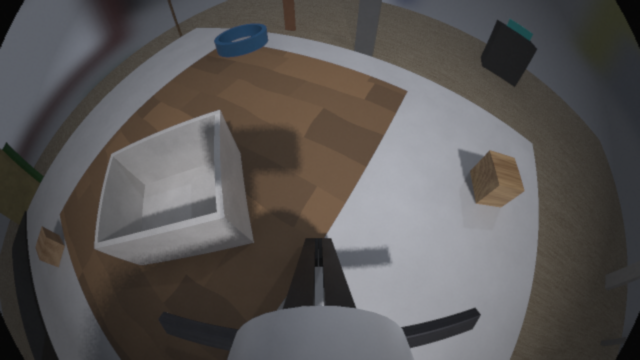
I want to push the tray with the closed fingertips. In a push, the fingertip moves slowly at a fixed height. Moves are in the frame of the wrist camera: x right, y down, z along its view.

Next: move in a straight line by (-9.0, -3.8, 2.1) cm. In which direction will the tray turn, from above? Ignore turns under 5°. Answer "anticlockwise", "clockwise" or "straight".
anticlockwise
